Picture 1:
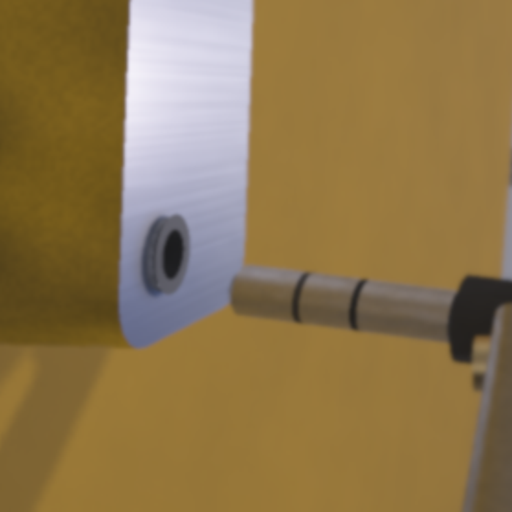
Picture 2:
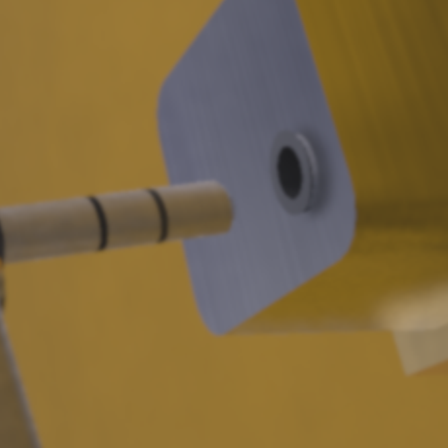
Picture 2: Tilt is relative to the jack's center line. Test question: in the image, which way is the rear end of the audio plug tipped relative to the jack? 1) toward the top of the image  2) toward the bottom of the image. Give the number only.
2
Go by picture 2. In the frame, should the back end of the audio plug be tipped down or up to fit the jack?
up
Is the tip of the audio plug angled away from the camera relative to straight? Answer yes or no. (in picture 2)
yes
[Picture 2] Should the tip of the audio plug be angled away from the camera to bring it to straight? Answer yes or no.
no
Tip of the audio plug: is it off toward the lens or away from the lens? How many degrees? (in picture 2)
Away from the lens, 6°
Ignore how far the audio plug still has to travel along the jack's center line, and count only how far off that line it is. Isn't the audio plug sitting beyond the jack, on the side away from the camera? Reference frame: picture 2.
No
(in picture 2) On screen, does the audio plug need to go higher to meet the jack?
Yes
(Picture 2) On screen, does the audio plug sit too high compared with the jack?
No
